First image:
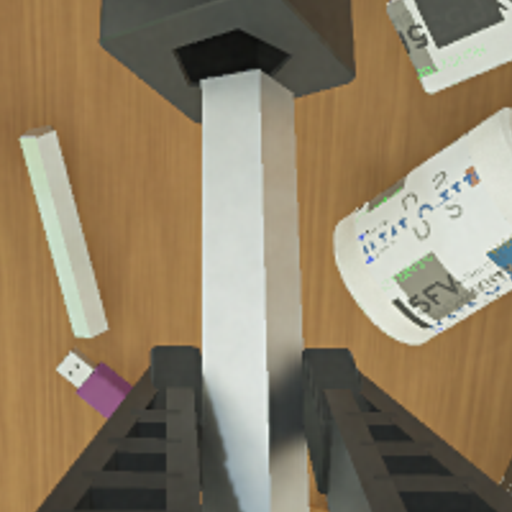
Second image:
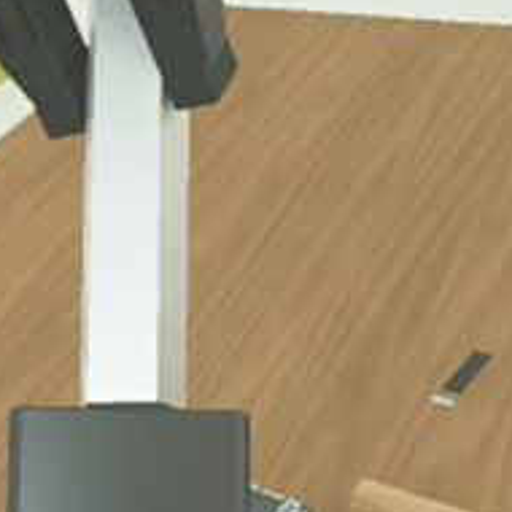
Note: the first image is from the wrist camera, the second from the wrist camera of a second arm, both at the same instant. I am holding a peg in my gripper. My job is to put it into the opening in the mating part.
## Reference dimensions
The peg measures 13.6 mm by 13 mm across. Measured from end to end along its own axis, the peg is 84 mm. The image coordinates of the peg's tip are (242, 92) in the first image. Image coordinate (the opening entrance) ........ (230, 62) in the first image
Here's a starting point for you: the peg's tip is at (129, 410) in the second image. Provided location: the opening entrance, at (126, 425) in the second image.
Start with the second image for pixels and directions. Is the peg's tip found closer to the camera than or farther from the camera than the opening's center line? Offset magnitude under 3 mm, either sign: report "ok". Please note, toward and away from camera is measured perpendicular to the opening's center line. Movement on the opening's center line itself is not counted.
Farther

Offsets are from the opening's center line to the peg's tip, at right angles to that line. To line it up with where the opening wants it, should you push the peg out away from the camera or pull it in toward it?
Pull in

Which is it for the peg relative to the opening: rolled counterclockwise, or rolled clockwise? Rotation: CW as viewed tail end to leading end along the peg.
Clockwise

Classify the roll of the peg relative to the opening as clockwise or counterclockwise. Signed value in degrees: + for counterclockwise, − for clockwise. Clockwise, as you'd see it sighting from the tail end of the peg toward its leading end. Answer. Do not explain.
-11

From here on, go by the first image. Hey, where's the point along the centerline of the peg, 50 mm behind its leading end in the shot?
(249, 440)

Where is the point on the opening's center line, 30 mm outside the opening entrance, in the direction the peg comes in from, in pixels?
(232, 261)

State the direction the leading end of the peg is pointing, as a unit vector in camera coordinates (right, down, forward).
[0.01, -0.91, 0.42]

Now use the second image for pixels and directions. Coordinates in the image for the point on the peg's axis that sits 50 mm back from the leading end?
(135, 35)

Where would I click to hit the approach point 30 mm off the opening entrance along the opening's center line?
(130, 189)

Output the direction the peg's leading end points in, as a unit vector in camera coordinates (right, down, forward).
[-0.03, 0.99, -0.15]

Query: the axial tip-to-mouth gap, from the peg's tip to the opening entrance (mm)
2.5 mm

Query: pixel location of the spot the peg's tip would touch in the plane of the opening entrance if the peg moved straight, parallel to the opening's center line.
(129, 430)

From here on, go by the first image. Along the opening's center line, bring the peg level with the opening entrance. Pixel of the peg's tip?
(242, 77)
